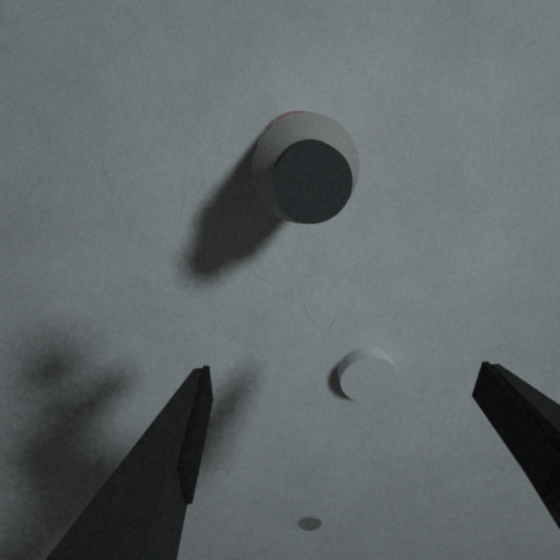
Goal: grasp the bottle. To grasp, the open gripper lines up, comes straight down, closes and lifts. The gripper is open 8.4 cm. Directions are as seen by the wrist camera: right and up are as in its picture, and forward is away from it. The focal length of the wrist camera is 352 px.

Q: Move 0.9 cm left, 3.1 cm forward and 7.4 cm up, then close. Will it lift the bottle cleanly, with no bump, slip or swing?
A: Yes

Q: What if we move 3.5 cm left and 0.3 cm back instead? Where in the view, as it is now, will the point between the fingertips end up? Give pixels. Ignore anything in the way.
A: (233, 382)

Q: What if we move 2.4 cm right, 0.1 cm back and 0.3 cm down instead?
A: (420, 389)

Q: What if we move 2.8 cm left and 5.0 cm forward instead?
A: (262, 349)

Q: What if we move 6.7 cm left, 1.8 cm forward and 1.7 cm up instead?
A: (154, 320)

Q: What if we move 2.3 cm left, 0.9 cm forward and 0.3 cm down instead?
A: (272, 383)

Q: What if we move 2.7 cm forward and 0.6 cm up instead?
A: (331, 345)

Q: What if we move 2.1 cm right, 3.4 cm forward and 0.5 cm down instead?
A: (379, 369)

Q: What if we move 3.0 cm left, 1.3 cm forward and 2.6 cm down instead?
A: (252, 444)
